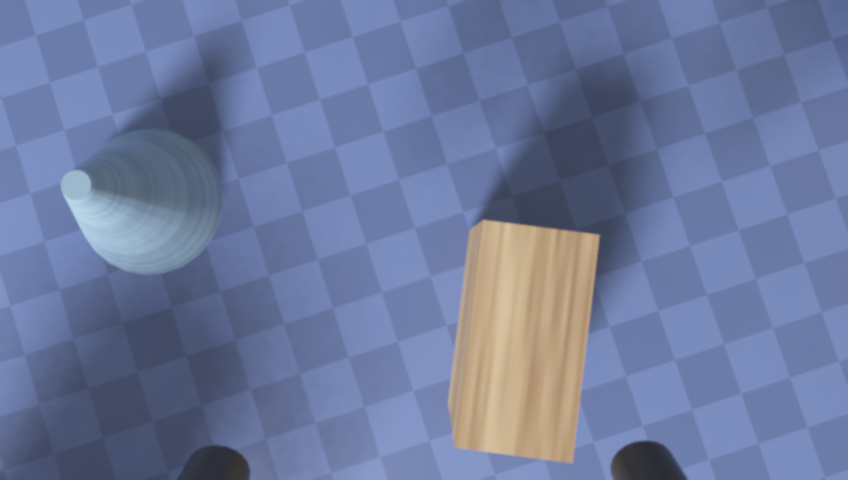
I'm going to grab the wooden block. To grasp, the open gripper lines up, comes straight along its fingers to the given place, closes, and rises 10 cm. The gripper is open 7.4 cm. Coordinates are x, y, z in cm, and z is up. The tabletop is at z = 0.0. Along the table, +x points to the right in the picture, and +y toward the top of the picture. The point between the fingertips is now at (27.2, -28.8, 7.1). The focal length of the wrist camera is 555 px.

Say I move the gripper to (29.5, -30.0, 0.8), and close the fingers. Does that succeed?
No

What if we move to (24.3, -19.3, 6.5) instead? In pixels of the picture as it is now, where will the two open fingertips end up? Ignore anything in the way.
(132, 27) and (462, 22)

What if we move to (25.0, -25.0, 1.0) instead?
(241, 274) and (473, 271)

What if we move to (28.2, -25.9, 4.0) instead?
(326, 311) and (607, 308)

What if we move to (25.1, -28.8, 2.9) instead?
(220, 414) and (483, 411)

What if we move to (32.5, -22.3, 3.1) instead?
(484, 182) and (747, 179)
